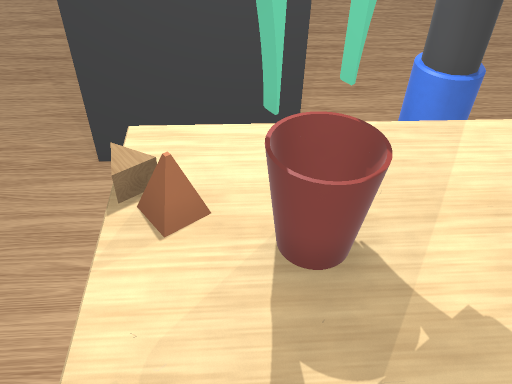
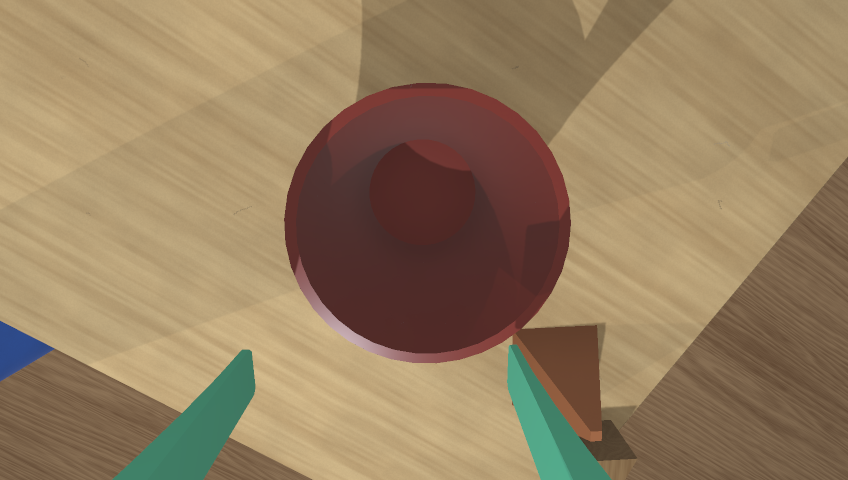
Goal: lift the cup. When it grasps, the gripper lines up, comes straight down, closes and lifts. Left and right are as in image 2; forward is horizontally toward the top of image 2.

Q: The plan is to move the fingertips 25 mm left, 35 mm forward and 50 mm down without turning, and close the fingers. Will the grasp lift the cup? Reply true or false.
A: true

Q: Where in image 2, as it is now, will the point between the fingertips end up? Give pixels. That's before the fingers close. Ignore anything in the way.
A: (320, 213)

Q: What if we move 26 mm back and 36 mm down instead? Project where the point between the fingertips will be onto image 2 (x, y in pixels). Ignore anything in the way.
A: (389, 381)

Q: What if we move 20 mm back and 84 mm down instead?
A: (394, 316)

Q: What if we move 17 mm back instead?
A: (382, 420)

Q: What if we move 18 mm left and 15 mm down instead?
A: (327, 343)

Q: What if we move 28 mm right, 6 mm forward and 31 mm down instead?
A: (468, 304)

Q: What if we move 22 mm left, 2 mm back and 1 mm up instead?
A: (304, 376)

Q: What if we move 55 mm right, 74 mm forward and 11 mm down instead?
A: (582, 97)
